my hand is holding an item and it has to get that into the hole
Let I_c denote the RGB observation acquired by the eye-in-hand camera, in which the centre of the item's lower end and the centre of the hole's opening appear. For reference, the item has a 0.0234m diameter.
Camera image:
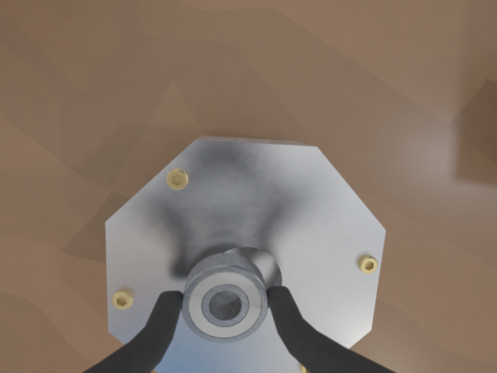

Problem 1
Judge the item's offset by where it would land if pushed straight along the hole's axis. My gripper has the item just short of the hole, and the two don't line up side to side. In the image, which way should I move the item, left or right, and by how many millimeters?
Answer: Right, 5.7 mm

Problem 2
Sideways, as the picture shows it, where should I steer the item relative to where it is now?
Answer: Further right
